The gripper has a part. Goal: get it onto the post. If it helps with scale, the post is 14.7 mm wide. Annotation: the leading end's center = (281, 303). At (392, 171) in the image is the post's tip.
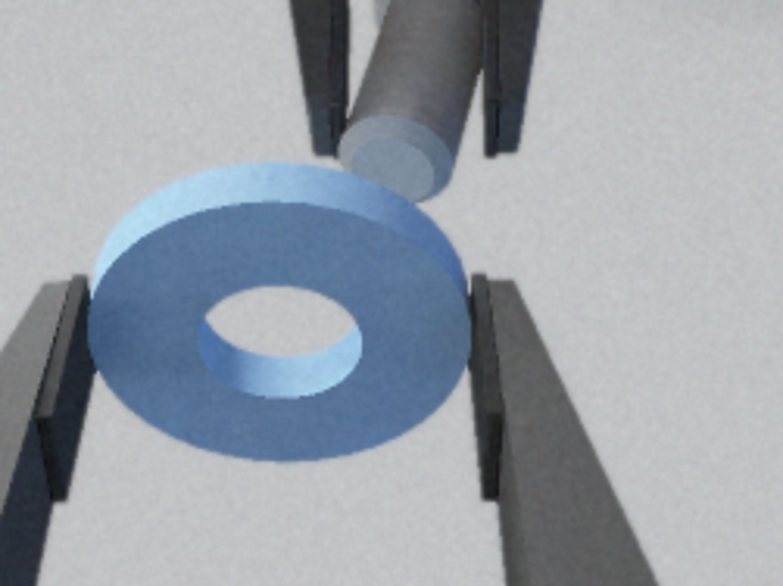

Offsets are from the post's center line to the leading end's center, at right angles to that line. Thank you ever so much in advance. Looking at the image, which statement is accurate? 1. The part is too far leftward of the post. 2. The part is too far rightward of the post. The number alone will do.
1

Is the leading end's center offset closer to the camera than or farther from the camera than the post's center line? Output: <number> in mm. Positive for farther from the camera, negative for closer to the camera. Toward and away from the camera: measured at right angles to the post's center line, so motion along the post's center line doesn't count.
-1.3

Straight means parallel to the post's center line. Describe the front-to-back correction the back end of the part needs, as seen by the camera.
Leaning away from the camera

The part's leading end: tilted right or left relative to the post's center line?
left

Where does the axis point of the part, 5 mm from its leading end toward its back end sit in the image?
(280, 336)

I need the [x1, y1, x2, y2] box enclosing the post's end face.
[350, 138, 434, 203]

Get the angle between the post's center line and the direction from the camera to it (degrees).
44

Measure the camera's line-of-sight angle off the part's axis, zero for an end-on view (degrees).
46

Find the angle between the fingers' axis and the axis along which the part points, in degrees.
10

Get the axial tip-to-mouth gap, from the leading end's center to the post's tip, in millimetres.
27.0

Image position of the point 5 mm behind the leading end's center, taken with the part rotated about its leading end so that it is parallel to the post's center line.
(270, 336)

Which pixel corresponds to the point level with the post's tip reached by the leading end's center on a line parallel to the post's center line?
(337, 145)

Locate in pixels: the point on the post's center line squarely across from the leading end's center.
(342, 331)
